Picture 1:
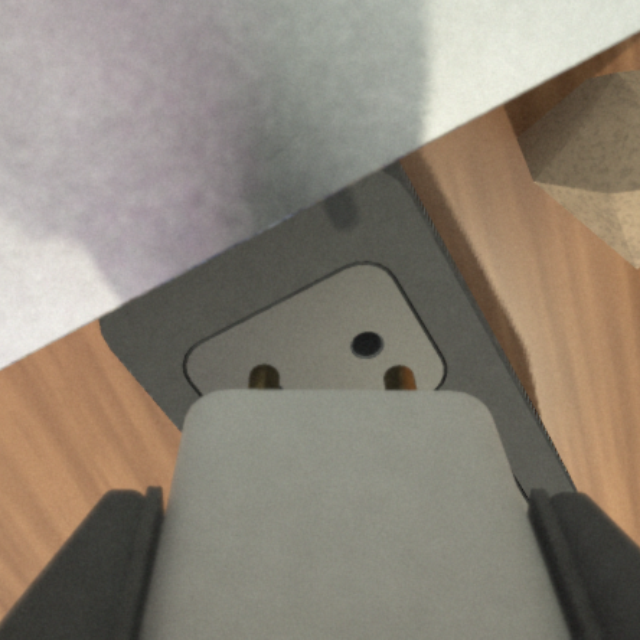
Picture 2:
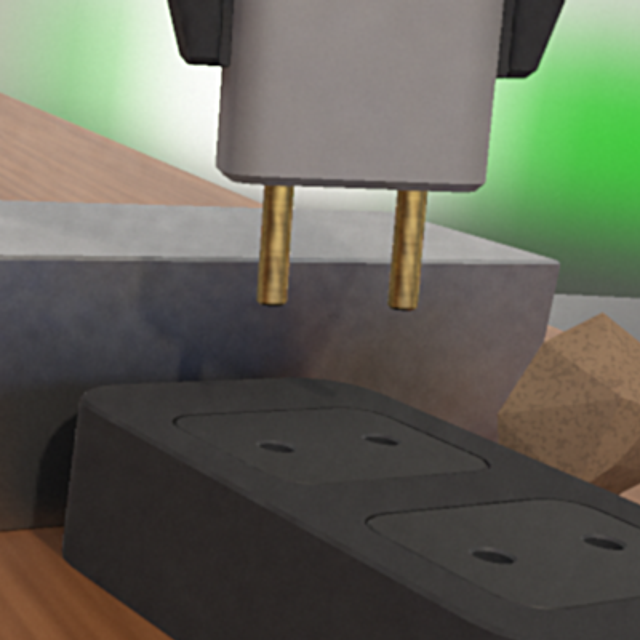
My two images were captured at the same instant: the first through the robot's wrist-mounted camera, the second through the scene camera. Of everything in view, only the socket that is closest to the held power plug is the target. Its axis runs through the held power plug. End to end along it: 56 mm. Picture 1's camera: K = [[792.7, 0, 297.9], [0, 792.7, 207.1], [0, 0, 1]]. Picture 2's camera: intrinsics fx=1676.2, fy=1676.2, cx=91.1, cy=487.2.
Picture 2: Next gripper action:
Swing the held power plug's rear end 5 deg right and 2 deg closer to the camera, pivoting on its tip. Twist it 30 deg counterclockwise, as seen from its rear end. Shift the held power plug 2.4 mm right and 12.0 mm closer to the camera. Then slide it straight in.
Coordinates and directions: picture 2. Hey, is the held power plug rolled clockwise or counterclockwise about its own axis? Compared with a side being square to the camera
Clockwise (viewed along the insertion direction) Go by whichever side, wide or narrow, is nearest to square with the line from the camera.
Counterclockwise
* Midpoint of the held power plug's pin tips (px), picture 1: [331, 375]
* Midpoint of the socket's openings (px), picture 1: [317, 370]
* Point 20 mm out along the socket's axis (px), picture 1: [330, 456]
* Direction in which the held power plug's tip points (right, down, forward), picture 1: [0.00, -0.39, 0.92]
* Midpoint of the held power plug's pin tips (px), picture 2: [336, 306]
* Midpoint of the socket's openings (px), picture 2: [330, 442]
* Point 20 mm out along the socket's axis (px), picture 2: [354, 303]
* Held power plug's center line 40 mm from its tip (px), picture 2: [359, 19]
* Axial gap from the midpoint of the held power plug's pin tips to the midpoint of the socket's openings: 16.9 mm
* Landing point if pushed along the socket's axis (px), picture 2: [318, 418]
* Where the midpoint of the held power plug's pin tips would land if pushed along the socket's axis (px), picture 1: [319, 309]
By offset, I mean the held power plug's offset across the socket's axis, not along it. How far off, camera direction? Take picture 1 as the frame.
12.1 mm too close to the camera.
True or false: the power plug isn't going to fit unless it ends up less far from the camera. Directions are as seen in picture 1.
False
